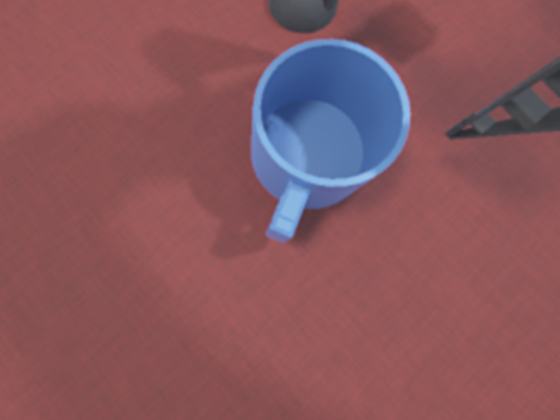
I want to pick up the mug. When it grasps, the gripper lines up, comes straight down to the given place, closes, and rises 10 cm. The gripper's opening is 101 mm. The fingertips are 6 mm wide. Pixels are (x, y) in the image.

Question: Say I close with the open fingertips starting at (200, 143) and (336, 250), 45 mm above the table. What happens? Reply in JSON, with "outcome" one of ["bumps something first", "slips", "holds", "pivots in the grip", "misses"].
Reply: {"outcome": "holds"}
